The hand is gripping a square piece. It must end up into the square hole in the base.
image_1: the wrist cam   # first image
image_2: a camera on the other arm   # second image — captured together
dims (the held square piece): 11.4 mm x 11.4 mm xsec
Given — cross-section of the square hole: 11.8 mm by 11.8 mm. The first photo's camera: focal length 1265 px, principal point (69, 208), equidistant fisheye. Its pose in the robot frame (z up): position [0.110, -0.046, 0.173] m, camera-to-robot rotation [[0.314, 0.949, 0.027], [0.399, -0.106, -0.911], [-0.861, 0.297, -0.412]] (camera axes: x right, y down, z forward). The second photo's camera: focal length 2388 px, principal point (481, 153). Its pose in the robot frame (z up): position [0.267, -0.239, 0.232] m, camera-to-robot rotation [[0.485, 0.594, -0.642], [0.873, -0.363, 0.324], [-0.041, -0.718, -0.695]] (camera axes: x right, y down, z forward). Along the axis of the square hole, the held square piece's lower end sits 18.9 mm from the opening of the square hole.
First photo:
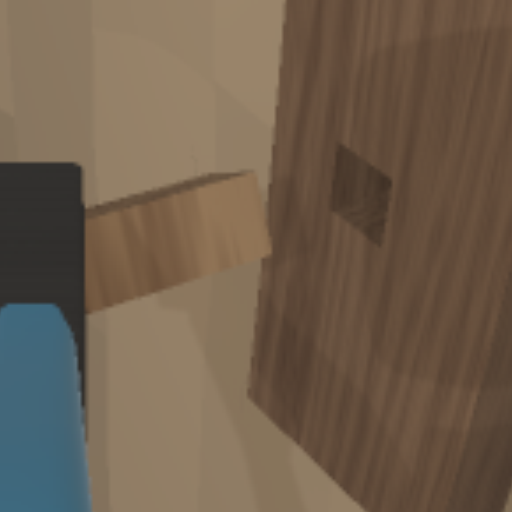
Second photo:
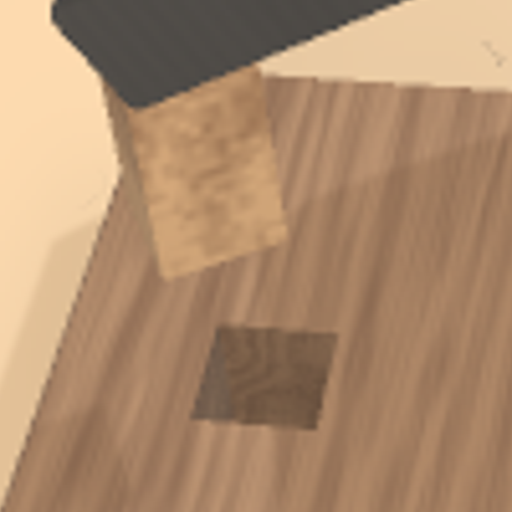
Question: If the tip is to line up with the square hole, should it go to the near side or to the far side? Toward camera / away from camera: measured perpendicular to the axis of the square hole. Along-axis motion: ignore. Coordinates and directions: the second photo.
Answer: Near side
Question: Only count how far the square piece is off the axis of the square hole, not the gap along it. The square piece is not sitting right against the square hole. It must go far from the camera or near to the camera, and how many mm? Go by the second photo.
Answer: Near to the camera, by 2.7 mm.
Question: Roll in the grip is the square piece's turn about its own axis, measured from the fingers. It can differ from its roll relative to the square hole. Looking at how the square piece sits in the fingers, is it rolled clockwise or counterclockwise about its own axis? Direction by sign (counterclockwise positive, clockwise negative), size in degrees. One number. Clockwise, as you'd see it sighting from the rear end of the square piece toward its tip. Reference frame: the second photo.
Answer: 31
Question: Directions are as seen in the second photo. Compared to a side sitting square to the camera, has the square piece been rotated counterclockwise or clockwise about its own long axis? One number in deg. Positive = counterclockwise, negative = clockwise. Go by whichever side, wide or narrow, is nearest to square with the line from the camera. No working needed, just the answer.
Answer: 10
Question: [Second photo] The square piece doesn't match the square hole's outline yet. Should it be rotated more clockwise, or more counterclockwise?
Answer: It should be rotated more clockwise.
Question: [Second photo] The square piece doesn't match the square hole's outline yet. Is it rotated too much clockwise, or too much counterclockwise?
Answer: It's rotated too much counterclockwise.
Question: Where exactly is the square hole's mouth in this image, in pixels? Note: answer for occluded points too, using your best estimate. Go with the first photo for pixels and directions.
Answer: (359, 194)
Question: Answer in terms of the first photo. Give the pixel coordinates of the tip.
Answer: (241, 212)
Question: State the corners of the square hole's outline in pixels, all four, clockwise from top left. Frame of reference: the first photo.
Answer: (337, 141), (392, 180), (381, 248), (329, 208)
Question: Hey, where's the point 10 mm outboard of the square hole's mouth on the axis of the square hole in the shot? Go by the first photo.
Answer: (306, 215)
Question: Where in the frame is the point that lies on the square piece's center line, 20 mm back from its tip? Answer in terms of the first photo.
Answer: (116, 250)
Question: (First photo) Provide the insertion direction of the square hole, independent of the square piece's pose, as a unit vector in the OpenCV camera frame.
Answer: [0.86, -0.30, 0.41]
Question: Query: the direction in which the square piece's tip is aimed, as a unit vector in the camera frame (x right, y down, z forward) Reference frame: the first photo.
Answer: [0.88, -0.24, 0.41]
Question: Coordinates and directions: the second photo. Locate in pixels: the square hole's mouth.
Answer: (265, 376)
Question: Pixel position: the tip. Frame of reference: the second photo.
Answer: (206, 220)
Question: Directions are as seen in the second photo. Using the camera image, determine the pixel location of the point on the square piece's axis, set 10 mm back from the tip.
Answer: (190, 135)
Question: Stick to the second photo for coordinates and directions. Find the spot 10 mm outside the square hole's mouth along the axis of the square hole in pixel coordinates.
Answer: (254, 303)
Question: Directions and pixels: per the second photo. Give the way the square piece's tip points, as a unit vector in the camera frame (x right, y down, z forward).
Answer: [0.07, 0.75, 0.66]
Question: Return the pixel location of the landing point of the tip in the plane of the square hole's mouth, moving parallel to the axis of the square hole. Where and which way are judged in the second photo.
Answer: (230, 360)
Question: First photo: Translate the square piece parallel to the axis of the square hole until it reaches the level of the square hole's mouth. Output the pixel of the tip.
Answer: (344, 173)
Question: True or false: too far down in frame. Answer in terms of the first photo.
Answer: False
